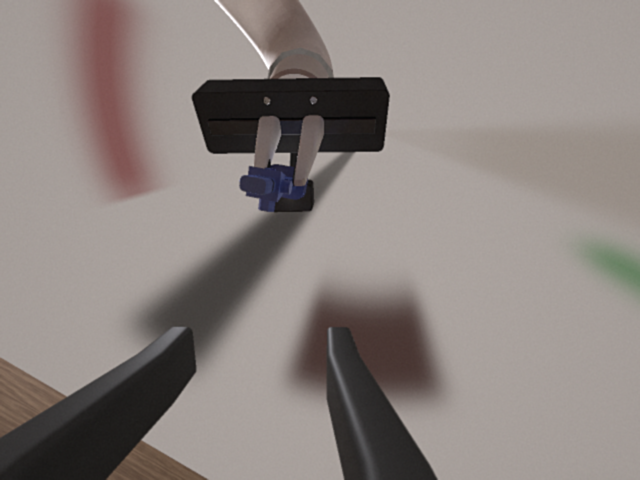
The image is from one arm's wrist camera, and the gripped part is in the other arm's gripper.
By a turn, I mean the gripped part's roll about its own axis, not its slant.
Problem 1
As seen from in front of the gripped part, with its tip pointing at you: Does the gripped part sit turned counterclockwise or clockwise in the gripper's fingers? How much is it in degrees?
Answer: Clockwise, 11°

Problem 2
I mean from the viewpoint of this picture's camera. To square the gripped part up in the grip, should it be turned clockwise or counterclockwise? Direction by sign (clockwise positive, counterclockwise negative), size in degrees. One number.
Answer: -11

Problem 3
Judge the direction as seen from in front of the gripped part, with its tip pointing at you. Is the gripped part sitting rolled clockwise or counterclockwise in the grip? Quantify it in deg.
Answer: Clockwise, 11°

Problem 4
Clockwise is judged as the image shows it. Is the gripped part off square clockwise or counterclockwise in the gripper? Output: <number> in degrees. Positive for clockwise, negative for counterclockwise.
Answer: 11
